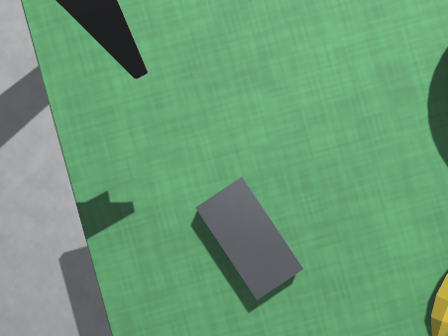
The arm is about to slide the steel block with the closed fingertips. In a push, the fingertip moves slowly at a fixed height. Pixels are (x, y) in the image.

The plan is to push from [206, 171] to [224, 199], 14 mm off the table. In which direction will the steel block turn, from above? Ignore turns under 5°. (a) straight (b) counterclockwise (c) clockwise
a
